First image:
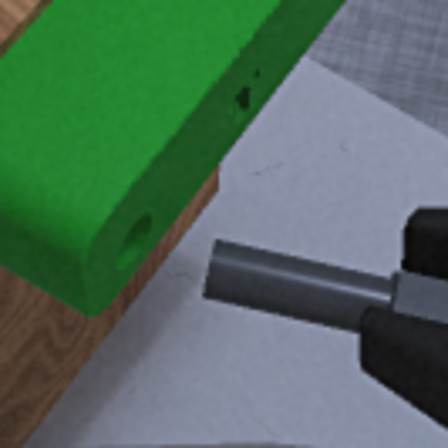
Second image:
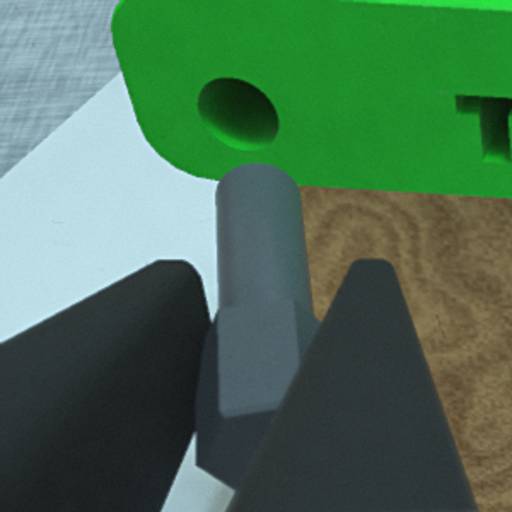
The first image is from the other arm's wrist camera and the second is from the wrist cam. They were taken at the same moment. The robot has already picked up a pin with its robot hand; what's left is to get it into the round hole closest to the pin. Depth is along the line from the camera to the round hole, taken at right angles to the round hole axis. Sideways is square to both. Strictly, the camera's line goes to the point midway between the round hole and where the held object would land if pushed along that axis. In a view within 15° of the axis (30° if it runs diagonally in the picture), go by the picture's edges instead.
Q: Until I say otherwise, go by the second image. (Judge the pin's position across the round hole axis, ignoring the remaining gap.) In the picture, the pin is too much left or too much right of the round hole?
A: Too much right

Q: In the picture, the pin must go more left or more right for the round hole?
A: More left

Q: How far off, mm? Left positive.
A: -7 mm

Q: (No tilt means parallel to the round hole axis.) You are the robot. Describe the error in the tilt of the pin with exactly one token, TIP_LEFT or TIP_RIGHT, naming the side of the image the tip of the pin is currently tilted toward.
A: TIP_LEFT

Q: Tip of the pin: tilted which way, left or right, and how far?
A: 17° to the left

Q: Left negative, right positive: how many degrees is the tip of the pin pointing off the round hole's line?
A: -17°

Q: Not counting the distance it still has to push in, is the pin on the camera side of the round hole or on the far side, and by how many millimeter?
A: On the far side, 1 mm.
